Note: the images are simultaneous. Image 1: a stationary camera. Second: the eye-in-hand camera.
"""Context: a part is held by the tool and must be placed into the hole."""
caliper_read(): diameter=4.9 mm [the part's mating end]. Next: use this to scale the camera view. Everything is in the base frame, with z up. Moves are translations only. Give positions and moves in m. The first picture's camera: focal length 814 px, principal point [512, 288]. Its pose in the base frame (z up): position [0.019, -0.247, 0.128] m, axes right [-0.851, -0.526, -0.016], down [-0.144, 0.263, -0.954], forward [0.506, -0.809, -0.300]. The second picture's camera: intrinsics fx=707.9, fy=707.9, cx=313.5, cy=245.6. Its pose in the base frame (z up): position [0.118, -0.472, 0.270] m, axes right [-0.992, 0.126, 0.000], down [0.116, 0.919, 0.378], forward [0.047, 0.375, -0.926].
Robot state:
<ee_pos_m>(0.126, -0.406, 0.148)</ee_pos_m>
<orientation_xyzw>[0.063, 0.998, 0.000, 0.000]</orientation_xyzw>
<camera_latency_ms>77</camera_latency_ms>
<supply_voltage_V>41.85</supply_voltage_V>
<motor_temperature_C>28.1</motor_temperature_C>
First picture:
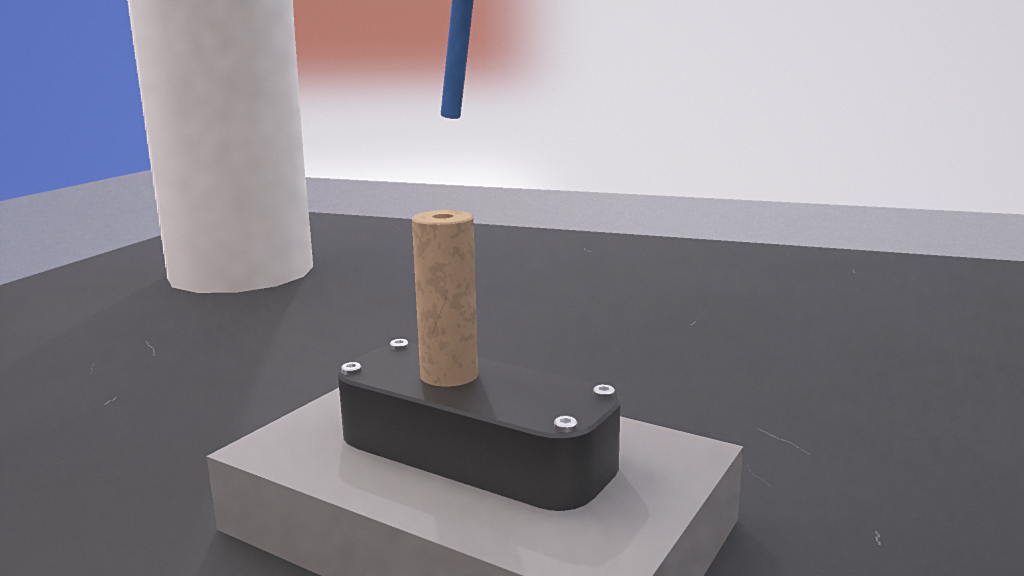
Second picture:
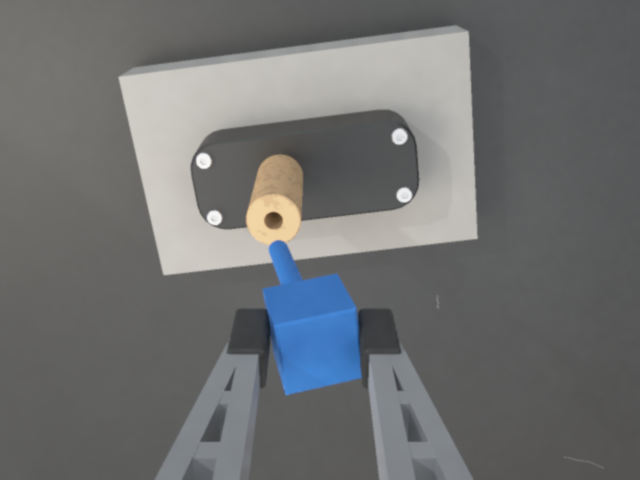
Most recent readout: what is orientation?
[0.063, 0.998, 0.000, 0.000]
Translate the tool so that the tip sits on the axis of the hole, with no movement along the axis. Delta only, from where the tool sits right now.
(0.003, 0.001, 0.000)
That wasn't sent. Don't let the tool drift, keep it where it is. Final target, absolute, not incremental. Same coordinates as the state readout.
(0.126, -0.406, 0.148)
